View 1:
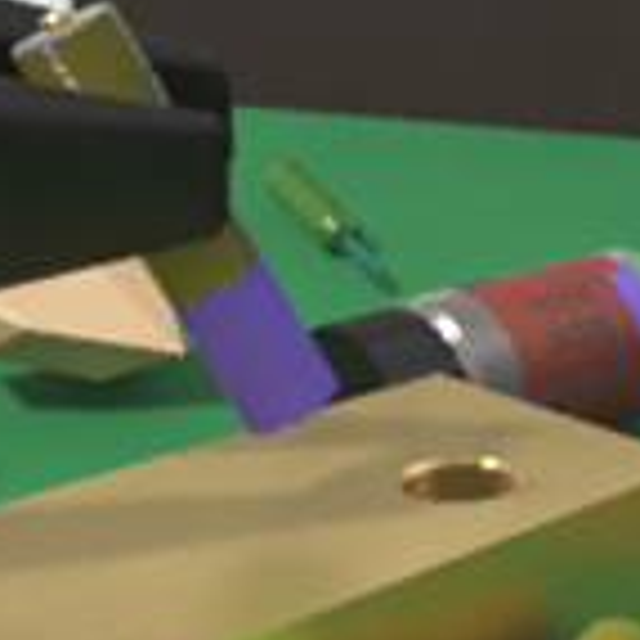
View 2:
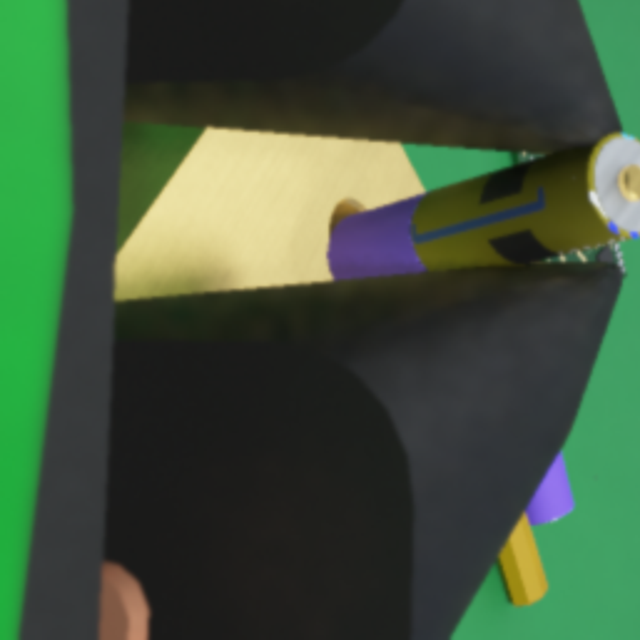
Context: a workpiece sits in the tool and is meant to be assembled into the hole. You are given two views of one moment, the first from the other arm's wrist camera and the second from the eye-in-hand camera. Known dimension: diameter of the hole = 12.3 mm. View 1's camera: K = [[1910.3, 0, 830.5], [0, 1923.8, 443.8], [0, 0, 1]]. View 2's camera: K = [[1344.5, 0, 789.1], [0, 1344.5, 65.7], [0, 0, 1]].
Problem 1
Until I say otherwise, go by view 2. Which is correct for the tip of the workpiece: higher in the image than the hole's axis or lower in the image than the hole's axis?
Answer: Lower
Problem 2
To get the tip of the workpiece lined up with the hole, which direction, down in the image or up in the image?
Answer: Up
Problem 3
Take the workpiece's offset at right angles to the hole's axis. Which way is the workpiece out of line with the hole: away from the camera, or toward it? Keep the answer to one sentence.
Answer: It is out of line toward the camera.
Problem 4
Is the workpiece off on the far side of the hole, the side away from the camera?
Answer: No
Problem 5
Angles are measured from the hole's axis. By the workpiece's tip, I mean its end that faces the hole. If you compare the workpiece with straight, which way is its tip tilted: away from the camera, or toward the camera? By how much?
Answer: Away from the camera, 26 degrees
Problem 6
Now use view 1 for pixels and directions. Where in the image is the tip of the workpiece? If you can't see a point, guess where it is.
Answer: (295, 409)
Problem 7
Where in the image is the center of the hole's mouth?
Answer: (459, 479)
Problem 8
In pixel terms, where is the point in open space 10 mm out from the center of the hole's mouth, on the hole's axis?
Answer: (456, 393)
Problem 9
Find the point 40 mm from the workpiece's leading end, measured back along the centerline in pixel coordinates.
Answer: (84, 64)
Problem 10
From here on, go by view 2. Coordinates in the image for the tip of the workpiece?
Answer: (364, 257)
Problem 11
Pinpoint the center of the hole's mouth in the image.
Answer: (356, 248)
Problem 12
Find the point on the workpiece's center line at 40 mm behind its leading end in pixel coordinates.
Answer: (601, 192)
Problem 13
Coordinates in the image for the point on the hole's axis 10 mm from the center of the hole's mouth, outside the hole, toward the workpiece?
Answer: (426, 232)
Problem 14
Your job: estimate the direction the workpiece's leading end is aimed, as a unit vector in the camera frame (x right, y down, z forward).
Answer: [-0.78, 0.25, 0.58]
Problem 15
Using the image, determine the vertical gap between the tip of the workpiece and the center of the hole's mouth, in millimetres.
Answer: 9.9 mm
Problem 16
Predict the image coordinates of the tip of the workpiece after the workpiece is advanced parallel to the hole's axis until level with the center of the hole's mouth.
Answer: (288, 274)
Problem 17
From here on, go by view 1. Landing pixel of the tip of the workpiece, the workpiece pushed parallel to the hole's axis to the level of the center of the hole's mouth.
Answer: (300, 497)
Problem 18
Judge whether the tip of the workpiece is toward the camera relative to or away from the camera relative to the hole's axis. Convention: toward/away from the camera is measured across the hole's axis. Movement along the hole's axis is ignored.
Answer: Toward
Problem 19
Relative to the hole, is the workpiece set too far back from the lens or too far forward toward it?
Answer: Too far forward toward the lens, 2.8 mm.
